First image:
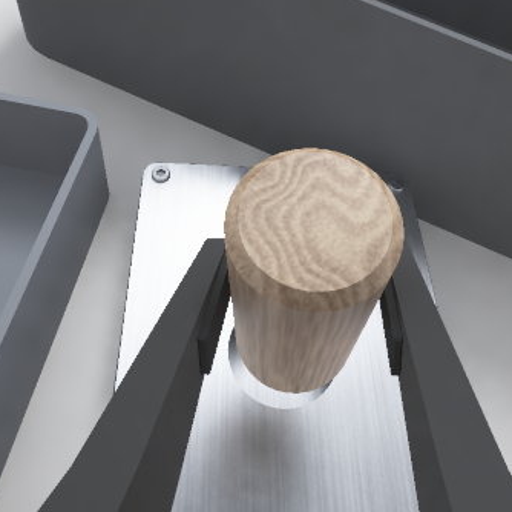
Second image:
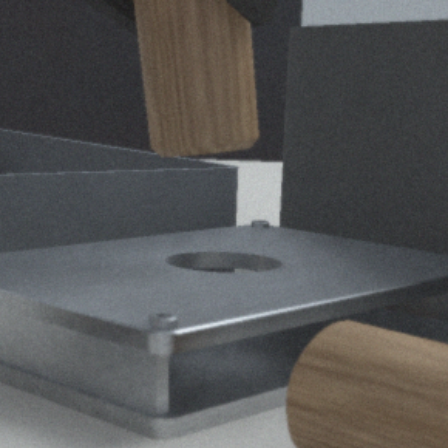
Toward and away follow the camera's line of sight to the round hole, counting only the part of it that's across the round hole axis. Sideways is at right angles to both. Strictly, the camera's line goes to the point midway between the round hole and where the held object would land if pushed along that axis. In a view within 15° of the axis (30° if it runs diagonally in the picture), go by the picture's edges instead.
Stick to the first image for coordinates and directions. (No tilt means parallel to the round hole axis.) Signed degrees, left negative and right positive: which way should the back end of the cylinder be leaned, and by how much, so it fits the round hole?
+4°

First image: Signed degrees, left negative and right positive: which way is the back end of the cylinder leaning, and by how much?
-4°

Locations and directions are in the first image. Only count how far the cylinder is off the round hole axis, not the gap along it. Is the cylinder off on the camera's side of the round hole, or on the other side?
the camera's side

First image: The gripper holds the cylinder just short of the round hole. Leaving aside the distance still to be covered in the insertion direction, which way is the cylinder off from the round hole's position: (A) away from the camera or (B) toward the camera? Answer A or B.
B

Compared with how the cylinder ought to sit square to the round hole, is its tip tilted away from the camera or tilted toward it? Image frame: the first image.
Away from the camera

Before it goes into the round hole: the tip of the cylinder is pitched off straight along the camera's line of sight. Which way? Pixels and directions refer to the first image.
Away from the lens

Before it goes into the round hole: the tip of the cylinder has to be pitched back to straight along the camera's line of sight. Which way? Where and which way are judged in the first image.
Toward the lens
